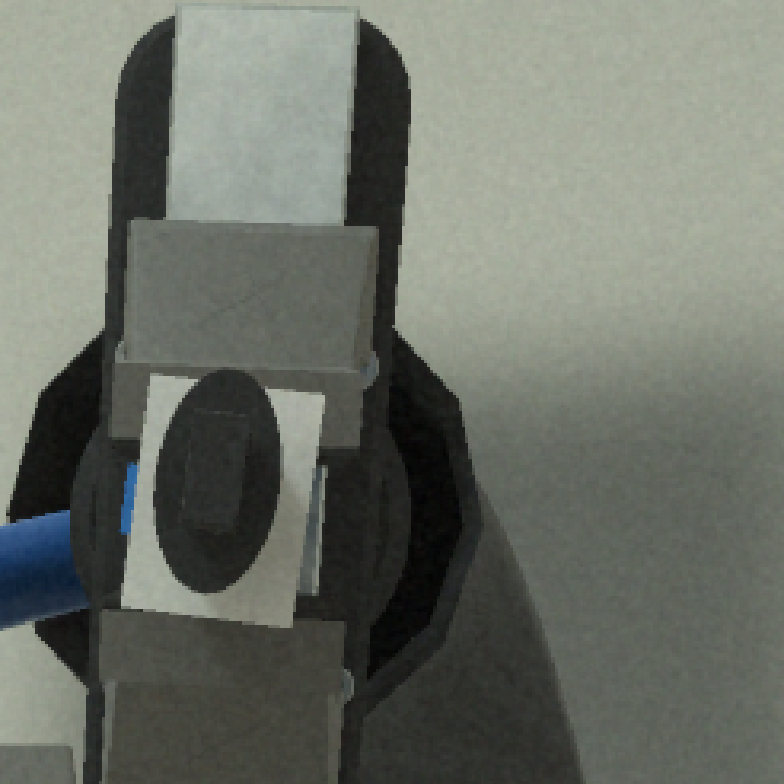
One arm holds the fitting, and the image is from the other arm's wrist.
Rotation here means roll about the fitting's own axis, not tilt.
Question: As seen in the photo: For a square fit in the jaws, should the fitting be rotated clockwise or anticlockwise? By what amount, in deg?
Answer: 4° anticlockwise
